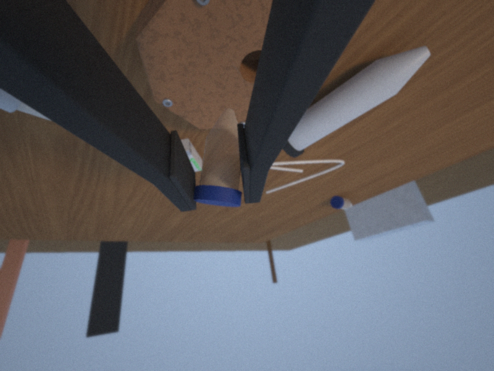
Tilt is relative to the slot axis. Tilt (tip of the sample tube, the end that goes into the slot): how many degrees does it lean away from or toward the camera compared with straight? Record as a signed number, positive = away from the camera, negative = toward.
-14°

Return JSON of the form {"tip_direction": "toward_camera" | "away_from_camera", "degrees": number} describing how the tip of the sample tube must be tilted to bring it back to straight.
{"tip_direction": "away_from_camera", "degrees": 14}

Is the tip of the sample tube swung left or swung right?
It's swung right.

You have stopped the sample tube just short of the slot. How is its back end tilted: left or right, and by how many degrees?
Left, 15°

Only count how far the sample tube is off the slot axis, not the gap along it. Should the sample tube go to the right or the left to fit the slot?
It should go to the right.
